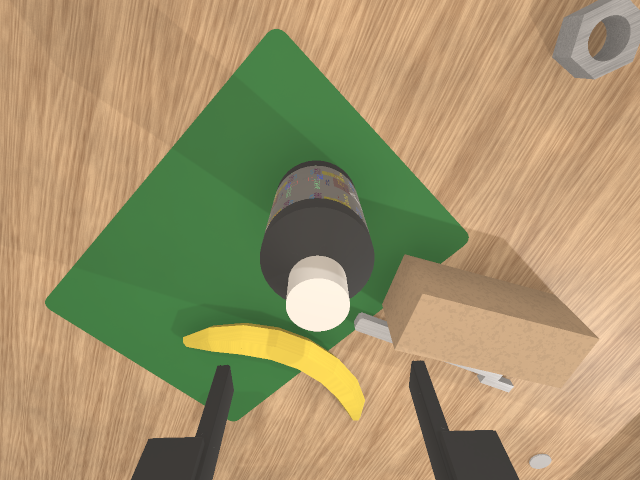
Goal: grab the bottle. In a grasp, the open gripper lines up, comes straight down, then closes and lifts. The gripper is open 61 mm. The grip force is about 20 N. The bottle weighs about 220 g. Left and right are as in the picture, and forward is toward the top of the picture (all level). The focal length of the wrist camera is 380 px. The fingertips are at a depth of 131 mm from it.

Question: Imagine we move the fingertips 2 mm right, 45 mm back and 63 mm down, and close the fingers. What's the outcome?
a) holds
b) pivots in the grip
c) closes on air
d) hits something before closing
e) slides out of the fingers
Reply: c
